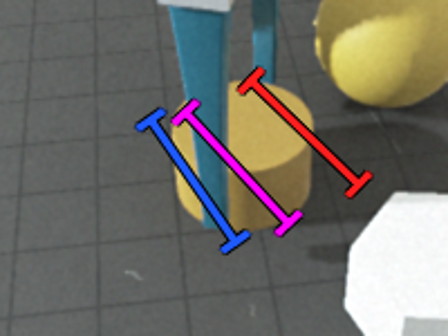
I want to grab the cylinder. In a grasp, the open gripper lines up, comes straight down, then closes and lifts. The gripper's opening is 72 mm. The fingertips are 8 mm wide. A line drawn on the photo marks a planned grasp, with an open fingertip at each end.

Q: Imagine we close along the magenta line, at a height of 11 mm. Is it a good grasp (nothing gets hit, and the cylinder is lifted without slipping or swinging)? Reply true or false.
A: true
